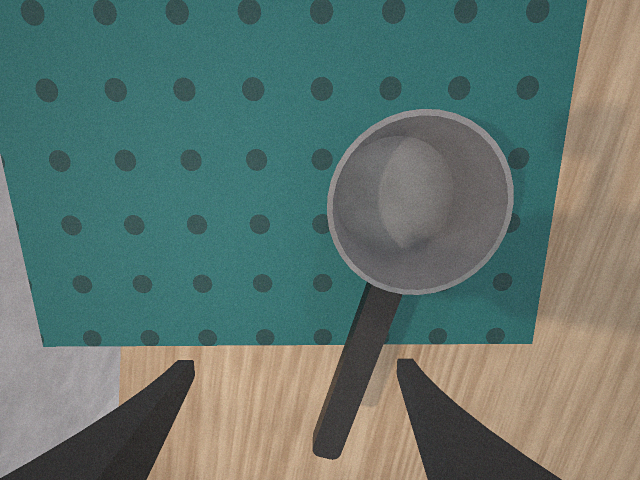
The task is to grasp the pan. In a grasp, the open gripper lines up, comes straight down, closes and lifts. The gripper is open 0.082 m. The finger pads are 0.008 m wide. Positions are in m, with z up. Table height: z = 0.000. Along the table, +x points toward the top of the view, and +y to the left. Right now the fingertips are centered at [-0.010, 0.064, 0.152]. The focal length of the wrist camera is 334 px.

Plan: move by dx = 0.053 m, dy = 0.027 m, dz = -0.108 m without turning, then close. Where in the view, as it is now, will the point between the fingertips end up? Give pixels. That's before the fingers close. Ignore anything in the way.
[265, 202]

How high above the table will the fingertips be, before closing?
0.044 m

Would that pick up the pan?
No

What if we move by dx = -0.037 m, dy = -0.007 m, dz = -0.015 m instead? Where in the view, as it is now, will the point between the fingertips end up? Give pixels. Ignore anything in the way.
[313, 416]

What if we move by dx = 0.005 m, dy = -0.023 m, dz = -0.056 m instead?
[342, 298]
